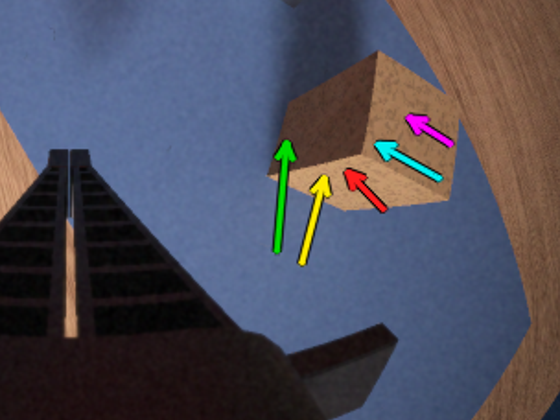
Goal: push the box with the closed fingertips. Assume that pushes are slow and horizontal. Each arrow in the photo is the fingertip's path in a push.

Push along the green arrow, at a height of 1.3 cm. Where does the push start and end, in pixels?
From (277, 250) to (286, 143)

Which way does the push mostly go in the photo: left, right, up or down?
up

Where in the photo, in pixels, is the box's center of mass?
(361, 145)

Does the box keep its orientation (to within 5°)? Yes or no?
No
